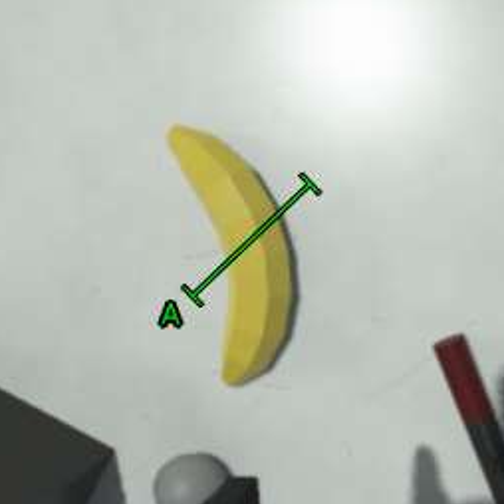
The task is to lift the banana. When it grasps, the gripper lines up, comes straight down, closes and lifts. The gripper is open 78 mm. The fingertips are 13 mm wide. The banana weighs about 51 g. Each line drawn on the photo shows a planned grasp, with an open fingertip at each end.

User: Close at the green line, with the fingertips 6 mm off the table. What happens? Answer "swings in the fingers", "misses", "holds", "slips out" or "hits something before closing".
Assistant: holds
